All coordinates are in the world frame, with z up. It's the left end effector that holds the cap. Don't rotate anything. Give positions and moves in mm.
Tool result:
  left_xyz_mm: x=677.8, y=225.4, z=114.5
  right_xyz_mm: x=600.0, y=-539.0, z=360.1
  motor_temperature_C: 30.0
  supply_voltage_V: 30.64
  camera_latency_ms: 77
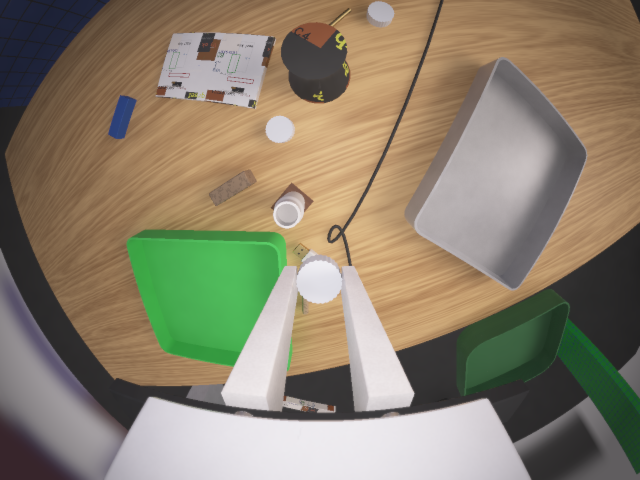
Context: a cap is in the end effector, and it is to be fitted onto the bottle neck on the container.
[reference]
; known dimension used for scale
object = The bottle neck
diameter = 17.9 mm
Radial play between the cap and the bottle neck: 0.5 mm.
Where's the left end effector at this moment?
x=677.8, y=225.4, z=114.5

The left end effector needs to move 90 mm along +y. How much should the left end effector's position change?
x=0.0, y=90.0, z=0.0
